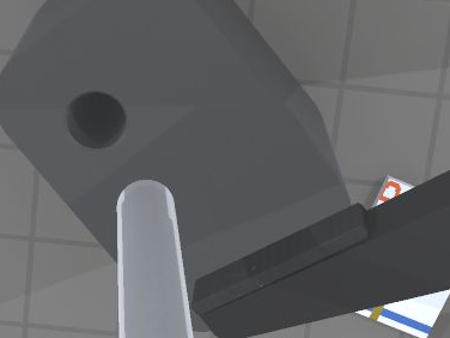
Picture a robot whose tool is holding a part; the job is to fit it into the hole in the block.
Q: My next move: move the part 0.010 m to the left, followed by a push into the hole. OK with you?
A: Not yet. Tilt the part's tail end 4° to the left, pivoting on its tip. Then make that move, and push it straight in.
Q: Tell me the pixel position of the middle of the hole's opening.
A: (96, 121)
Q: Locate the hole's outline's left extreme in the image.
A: (66, 116)
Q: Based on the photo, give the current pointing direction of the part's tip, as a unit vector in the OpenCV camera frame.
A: [-0.07, -0.22, 0.97]
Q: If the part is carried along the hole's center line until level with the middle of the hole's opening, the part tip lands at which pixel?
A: (153, 133)
